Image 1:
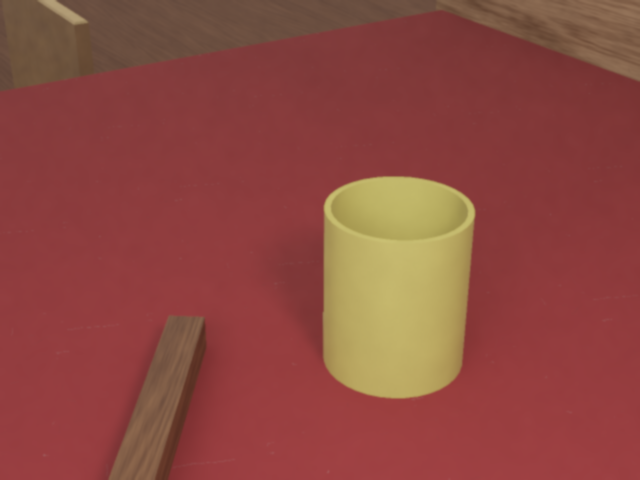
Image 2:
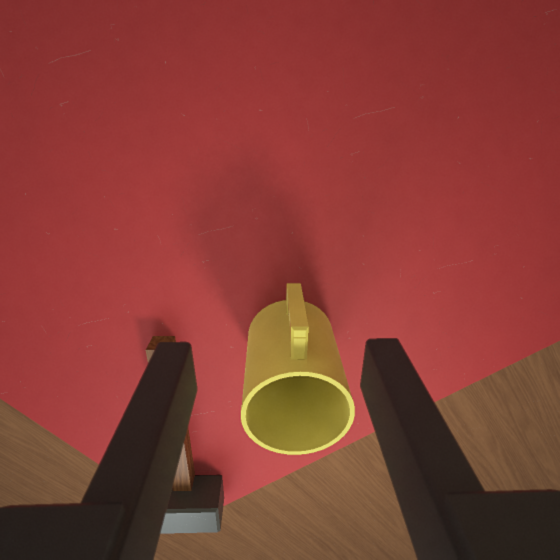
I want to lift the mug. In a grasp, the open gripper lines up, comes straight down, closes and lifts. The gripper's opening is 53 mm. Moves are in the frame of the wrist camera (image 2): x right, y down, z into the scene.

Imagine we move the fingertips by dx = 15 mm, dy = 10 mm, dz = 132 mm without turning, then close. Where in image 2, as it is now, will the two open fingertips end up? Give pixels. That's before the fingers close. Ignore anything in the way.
(263, 333) and (338, 332)

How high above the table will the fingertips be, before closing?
83 mm

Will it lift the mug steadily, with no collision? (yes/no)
yes

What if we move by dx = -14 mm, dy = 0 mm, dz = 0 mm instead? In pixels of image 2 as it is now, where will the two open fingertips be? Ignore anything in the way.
(149, 367) and (317, 363)

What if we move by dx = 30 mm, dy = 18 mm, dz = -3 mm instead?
(291, 427) and (462, 423)

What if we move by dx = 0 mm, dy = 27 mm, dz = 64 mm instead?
(226, 388) and (331, 385)

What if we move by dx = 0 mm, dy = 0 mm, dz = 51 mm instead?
(222, 338) and (335, 336)

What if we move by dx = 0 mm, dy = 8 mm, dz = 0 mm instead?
(195, 393) and (362, 389)

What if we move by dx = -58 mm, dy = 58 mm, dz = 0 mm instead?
(11, 552) and (180, 547)

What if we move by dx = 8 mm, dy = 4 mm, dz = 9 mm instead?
(225, 373) and (380, 370)
